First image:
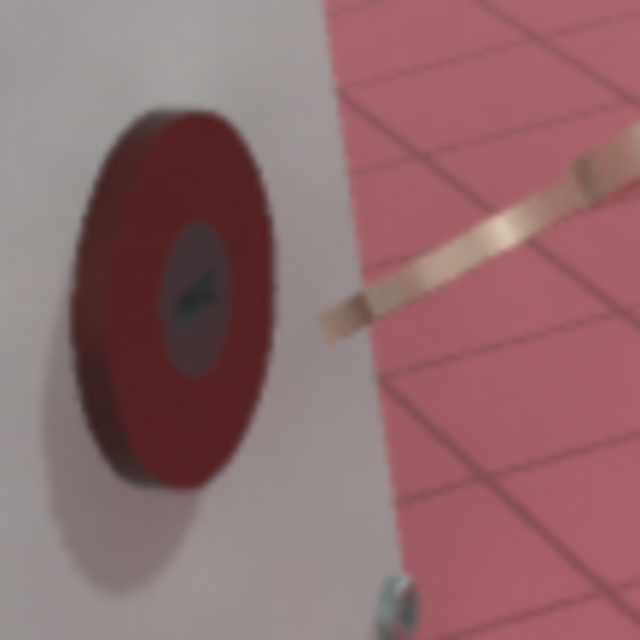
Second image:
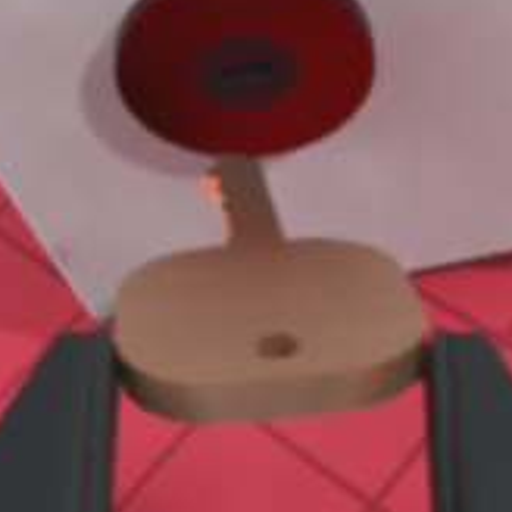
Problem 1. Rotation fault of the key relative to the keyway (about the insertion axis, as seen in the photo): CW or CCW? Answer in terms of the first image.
CW

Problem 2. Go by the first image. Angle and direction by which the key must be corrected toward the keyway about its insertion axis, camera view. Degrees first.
15° counterclockwise

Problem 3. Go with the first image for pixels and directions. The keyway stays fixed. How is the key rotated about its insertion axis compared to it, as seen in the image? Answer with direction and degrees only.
clockwise 15 degrees

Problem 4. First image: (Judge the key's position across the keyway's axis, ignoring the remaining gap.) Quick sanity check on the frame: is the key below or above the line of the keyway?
Below

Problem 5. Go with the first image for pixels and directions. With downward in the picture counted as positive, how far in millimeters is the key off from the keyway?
+1.8 mm

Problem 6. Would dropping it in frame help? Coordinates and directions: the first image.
No

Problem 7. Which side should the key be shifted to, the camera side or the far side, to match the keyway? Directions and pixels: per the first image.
The far side, 2.2 mm.

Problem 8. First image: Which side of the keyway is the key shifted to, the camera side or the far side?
The camera side, 2.2 mm.

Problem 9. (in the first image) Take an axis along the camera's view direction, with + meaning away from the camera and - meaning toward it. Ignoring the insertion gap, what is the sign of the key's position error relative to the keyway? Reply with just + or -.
-

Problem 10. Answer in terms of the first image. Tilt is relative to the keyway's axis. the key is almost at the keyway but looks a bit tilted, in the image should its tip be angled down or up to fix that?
its tip should be angled up.

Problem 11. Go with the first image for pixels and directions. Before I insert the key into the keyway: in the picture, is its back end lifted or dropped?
Lifted

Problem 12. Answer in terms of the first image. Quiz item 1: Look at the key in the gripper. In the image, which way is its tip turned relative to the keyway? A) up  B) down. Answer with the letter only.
B
